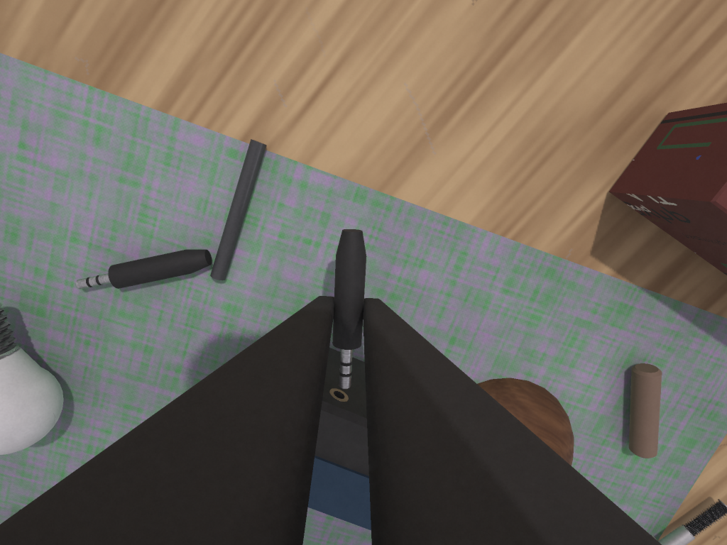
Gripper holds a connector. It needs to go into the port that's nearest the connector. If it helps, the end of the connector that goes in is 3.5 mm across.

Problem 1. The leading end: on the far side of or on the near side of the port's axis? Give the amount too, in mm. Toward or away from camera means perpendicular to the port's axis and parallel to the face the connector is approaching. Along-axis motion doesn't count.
1 mm to the near side
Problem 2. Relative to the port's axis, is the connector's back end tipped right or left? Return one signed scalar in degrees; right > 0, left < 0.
-21
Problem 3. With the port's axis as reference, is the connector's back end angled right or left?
Left
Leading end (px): (344, 387)
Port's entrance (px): (339, 394)
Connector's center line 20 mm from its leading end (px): (347, 324)
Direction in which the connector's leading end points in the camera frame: [-0.05, 0.97, 0.23]
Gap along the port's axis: 4 mm
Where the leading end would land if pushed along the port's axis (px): (340, 397)
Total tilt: 22°
